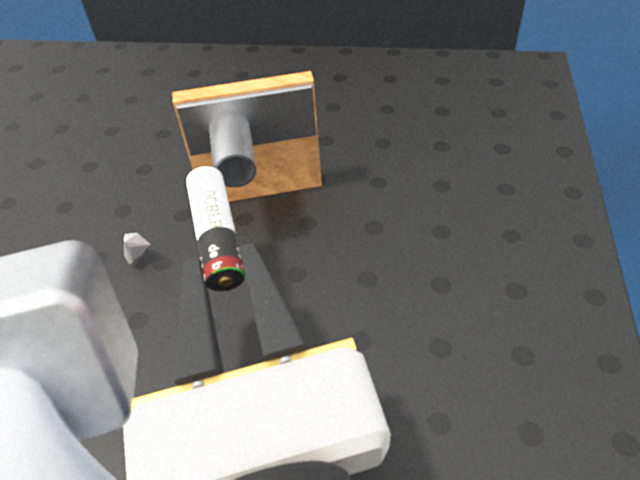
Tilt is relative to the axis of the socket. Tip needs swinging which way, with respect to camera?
Away from the camera.
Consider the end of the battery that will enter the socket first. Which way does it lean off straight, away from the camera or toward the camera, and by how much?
Toward the camera, 5°
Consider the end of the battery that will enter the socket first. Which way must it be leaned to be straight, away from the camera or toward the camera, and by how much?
Away from the camera, 5°
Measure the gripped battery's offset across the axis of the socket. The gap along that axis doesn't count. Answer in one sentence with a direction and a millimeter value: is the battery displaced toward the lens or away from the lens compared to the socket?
It is displaced 2.6 mm away from the lens.
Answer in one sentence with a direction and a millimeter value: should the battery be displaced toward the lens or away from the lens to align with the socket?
It should be displaced 2.6 mm toward the lens.
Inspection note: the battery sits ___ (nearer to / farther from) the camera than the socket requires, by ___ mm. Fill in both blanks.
Farther from, 2.6 mm
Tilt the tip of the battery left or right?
Right
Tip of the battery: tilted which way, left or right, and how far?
5° to the left
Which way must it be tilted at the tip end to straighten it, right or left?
right
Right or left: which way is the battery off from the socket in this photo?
It's off to the left.
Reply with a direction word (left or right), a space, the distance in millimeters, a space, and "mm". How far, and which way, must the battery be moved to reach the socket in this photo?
right 15.9 mm
